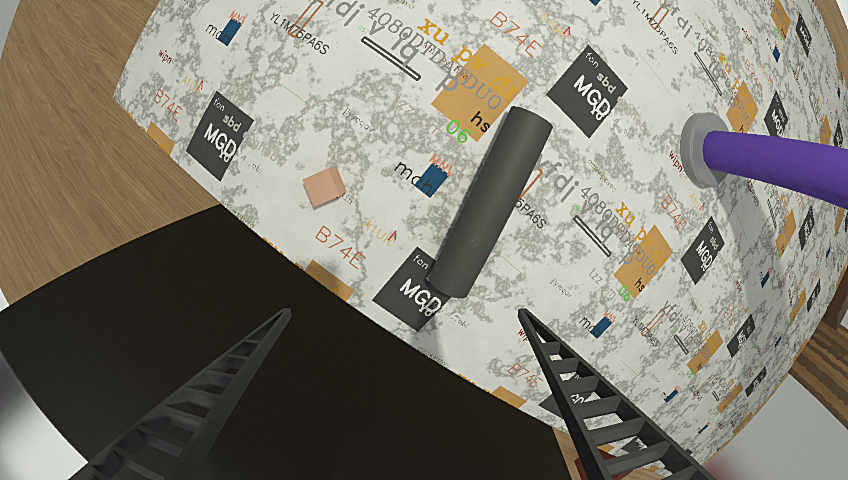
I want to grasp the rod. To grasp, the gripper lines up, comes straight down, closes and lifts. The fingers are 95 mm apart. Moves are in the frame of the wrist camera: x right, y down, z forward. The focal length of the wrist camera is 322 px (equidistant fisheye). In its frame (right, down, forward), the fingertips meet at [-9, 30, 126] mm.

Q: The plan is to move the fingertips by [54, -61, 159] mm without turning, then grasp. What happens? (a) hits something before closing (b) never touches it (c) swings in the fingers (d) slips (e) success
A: e
